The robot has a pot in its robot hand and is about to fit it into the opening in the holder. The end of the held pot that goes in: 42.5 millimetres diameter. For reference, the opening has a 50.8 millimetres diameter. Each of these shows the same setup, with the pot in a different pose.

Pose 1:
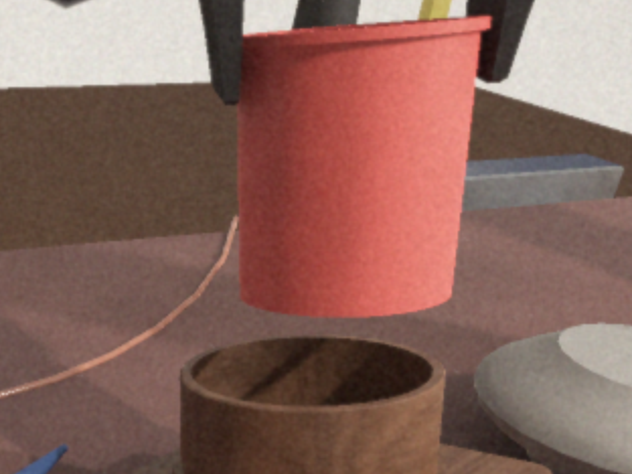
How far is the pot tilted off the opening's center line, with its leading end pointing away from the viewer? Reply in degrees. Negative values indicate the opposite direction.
-1
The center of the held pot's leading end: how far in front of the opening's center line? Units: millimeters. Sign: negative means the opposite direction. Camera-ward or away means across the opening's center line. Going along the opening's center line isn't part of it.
0.1
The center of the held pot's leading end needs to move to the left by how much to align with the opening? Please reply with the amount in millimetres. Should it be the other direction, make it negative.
6.4
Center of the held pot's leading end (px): (342, 292)

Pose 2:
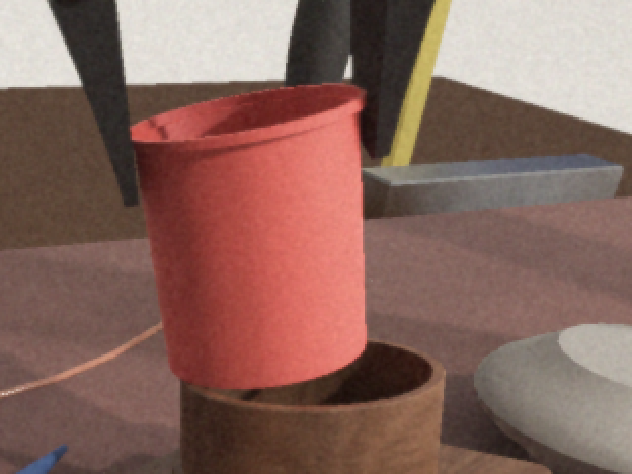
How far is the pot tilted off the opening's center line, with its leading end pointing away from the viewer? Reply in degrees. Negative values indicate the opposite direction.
4
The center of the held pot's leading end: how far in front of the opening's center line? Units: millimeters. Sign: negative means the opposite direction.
-3.9
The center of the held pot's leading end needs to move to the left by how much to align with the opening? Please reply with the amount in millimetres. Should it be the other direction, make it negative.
-9.4
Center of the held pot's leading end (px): (265, 351)

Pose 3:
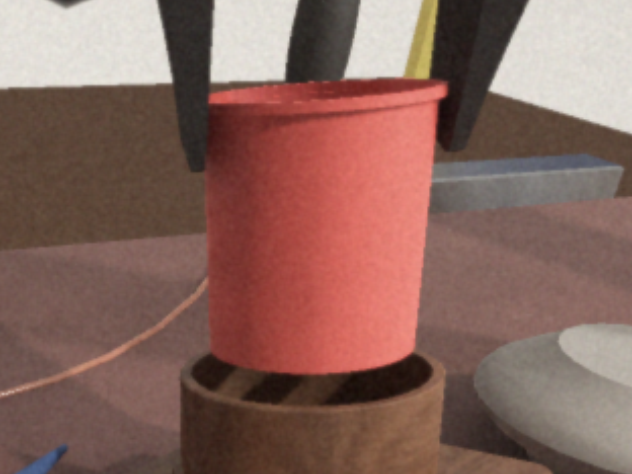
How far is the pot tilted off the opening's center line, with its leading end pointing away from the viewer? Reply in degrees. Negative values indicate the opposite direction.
0
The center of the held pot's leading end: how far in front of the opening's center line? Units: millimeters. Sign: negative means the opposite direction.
0.0
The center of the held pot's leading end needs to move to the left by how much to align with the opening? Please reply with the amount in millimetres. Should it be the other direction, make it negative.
0.0
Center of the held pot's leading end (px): (309, 344)

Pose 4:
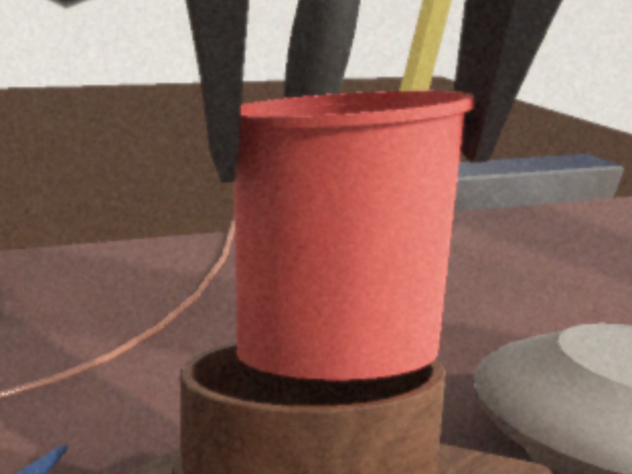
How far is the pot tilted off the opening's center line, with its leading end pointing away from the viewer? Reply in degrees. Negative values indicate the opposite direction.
0
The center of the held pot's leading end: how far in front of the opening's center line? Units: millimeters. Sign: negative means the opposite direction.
-6.2
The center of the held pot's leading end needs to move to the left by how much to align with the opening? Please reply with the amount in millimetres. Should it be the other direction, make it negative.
5.3
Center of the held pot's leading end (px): (334, 350)

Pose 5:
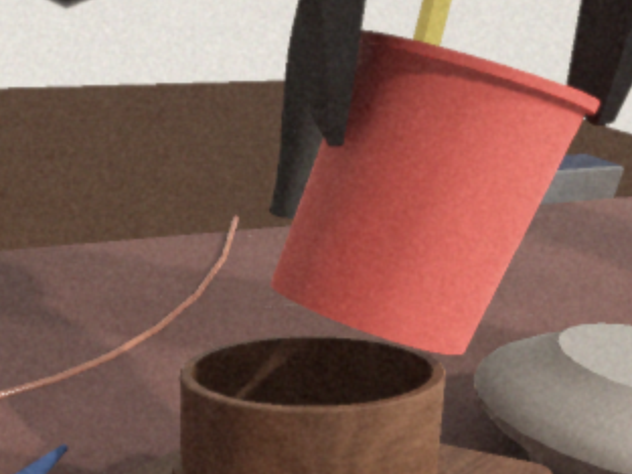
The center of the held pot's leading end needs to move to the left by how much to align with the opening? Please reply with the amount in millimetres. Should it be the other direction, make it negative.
11.2
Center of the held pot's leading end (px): (365, 316)

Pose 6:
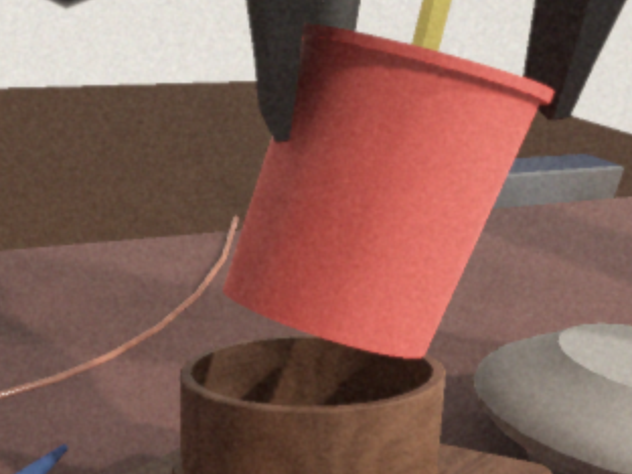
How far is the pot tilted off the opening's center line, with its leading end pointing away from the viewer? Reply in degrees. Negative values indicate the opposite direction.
-6
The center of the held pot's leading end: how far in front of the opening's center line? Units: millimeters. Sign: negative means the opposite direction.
9.0
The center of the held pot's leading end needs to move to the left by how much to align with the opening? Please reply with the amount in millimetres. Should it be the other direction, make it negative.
2.4
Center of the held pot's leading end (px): (322, 320)

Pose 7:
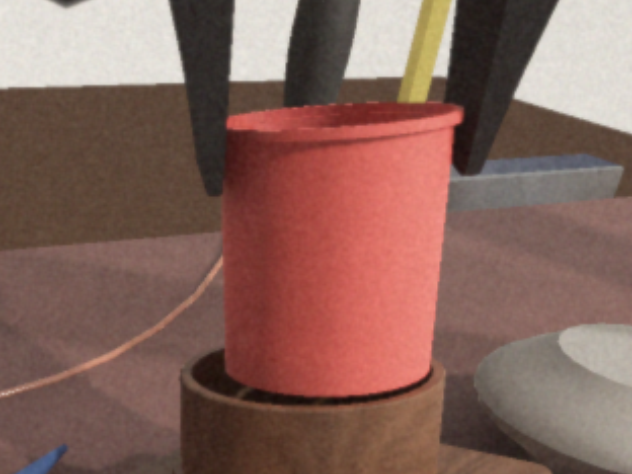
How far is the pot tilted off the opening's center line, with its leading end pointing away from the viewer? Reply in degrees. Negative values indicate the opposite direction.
0
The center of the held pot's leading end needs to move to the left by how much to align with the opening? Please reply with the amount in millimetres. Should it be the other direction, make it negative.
3.4
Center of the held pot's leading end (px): (324, 365)

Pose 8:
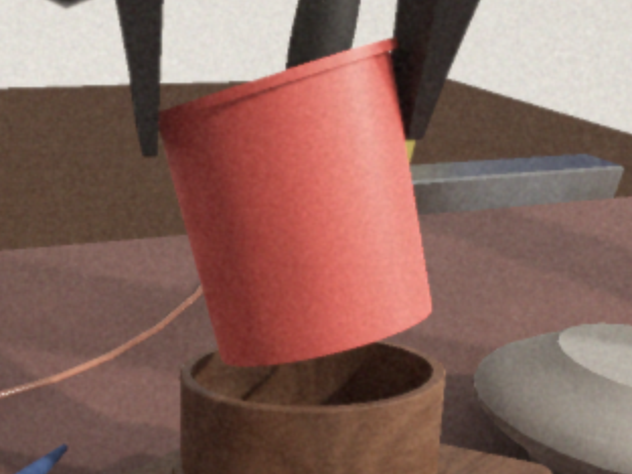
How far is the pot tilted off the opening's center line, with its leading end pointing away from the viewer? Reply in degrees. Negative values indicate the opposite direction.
-4
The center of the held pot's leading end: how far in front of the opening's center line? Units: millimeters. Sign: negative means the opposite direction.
8.7
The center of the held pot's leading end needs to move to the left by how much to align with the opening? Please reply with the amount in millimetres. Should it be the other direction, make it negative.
2.7
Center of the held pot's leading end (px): (323, 332)
